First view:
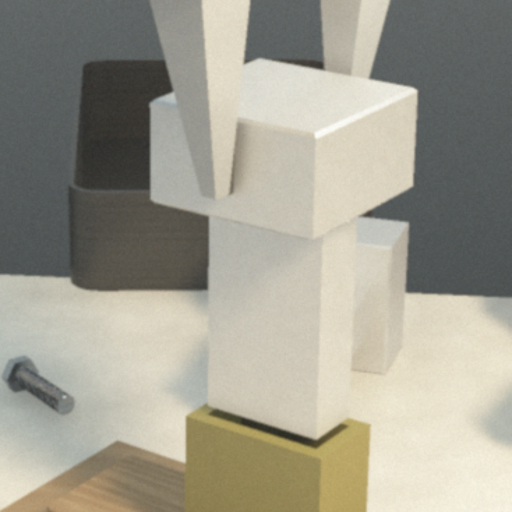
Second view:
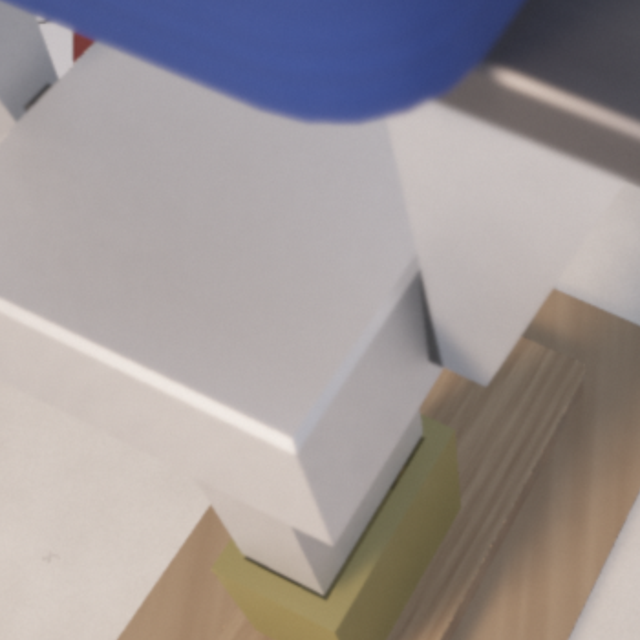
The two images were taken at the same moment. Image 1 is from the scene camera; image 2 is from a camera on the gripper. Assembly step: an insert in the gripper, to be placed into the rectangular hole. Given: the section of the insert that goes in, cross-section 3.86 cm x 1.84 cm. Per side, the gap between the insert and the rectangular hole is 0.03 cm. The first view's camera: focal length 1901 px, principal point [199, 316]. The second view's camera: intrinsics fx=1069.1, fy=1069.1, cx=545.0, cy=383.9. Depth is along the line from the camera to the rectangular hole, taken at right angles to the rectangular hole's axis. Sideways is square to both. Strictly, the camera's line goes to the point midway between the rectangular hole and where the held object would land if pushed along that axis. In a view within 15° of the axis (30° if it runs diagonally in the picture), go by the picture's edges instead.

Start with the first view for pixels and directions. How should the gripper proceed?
It's lined up and straight, so slide it straight in.
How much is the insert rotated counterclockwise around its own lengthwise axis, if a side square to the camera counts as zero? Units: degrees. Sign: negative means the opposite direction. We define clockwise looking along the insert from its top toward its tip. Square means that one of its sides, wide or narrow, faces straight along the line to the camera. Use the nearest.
-33
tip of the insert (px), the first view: [278, 411]
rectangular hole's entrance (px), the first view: [277, 420]
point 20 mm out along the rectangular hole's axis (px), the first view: [279, 359]
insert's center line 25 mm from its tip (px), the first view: [279, 335]
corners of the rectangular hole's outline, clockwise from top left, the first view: [206, 414], [241, 392], [349, 425], [316, 449]
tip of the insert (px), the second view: [335, 491]
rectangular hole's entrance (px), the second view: [337, 496]
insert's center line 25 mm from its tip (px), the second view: [316, 437]
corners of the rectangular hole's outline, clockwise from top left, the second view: [347, 401], [425, 438], [326, 601], [243, 559]
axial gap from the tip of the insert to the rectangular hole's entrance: 3.0 mm
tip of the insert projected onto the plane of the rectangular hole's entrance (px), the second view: [337, 496]
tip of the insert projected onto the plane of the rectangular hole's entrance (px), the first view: [277, 420]
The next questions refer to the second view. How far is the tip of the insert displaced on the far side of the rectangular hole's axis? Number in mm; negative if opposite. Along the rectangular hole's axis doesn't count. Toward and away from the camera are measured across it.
0.0
